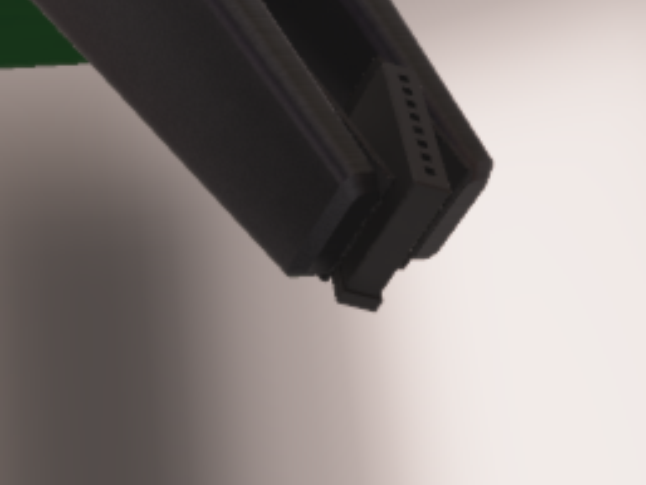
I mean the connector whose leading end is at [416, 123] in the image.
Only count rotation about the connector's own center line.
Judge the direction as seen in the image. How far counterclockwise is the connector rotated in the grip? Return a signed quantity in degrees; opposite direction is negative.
-27
